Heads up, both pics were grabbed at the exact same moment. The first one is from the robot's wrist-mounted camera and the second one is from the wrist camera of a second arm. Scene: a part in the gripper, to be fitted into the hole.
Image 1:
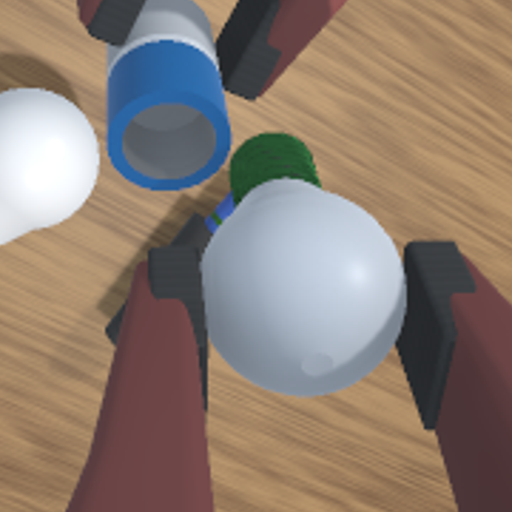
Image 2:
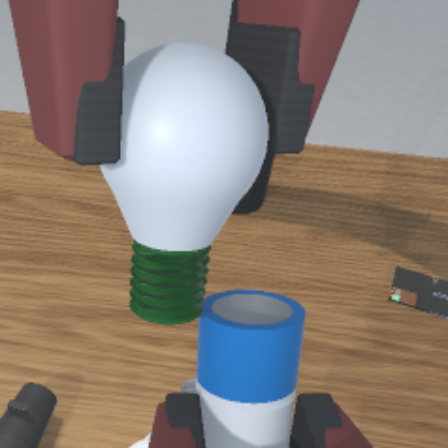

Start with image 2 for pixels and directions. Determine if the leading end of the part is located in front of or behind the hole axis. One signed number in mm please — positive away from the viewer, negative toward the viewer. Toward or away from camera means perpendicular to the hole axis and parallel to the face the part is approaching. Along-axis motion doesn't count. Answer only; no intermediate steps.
-4.6

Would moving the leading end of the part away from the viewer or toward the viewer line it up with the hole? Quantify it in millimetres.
Away, 4.6 mm

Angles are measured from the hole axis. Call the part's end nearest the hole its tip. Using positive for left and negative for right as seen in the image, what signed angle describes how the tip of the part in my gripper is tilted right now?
4°

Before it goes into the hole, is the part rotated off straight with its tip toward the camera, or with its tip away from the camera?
It's rotated with its tip away from the camera.

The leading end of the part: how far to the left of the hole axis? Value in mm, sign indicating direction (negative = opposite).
13.7

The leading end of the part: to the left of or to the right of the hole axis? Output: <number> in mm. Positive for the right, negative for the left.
-13.7
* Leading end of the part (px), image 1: x=270, y=166
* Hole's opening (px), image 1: x=169, y=142
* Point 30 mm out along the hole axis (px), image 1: x=184, y=303
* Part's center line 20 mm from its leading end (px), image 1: x=291, y=256
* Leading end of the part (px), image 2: x=165, y=308
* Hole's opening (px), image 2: x=251, y=308
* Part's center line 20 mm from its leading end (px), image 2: x=176, y=183
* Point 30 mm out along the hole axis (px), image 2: x=268, y=113
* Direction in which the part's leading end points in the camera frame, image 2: [-0.06, 0.87, 0.49]
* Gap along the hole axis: 1.2 mm
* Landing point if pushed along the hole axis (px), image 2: x=165, y=315
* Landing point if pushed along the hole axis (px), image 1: x=269, y=161
